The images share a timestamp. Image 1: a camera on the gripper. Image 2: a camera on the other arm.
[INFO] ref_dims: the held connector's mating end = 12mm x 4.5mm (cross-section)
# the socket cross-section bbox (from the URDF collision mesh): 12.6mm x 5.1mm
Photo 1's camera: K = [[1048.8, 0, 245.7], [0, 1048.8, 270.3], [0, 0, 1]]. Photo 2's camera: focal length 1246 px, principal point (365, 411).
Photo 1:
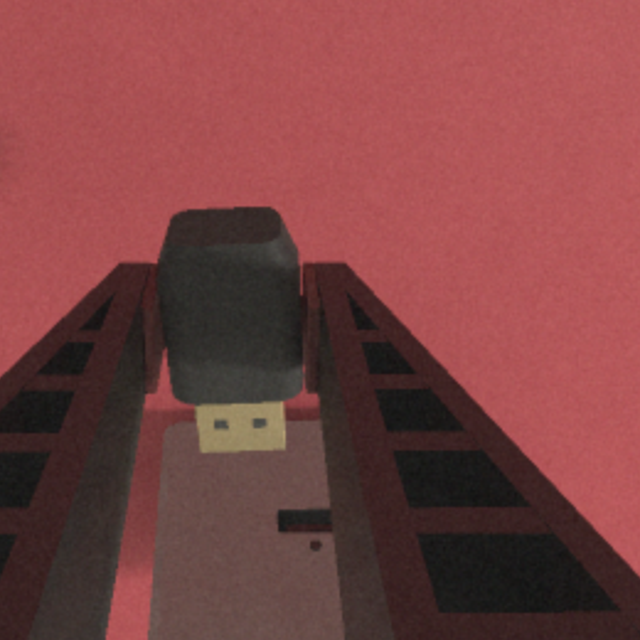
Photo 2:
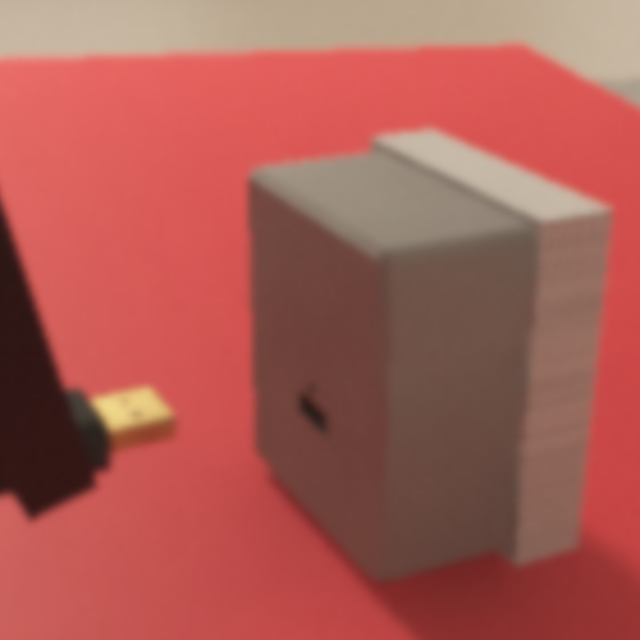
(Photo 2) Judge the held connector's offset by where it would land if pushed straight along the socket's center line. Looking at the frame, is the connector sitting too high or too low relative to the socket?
Too high
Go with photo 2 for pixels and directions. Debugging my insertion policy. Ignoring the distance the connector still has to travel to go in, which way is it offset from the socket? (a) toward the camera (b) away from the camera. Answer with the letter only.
a
